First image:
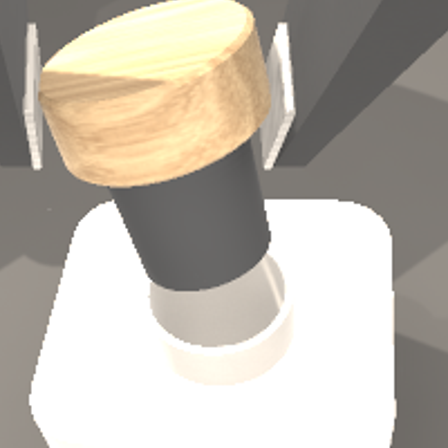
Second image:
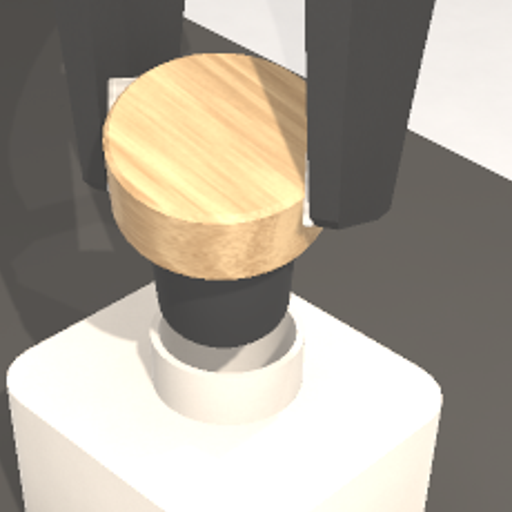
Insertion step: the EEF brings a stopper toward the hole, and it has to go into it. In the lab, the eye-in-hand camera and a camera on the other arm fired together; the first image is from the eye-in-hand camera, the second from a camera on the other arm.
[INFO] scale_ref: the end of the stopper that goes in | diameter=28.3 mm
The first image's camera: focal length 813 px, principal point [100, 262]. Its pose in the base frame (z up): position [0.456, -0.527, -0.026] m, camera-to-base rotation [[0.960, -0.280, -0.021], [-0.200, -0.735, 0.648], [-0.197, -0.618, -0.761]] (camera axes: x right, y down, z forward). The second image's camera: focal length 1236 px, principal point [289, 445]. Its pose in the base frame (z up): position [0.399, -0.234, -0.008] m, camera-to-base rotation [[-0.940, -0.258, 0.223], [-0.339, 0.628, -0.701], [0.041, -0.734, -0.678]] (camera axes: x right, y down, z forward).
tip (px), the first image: [206, 248]
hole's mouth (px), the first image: [215, 289]
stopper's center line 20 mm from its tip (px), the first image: [179, 166]
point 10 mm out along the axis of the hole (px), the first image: [211, 260]
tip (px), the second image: [223, 293]
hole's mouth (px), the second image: [227, 329]
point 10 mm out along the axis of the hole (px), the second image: [228, 289]
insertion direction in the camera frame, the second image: [-0.04, 0.73, 0.68]
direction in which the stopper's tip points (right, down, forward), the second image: [-0.03, 0.51, 0.86]
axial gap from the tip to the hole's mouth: 10.9 mm
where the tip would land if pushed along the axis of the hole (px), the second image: [223, 336]
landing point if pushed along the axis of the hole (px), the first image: [211, 280]

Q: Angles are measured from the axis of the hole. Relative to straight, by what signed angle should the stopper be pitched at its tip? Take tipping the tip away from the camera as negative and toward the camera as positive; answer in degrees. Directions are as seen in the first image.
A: -15°

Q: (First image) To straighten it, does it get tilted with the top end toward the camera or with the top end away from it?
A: Top toward

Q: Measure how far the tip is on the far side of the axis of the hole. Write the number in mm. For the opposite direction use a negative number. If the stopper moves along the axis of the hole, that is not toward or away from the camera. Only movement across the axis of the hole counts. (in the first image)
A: 2.7

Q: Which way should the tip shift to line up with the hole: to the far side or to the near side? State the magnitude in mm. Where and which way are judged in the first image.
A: 2.7 mm to the near side

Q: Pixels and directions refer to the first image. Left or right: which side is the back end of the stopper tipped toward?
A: Left

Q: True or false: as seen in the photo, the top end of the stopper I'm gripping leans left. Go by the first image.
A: True
